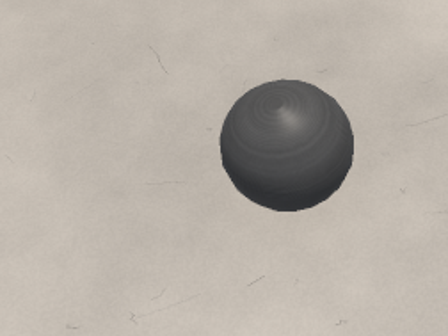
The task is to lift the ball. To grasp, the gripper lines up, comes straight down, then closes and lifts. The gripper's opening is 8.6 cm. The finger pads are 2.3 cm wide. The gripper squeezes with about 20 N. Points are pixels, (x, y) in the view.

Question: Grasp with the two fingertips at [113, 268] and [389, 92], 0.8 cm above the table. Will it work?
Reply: Yes.
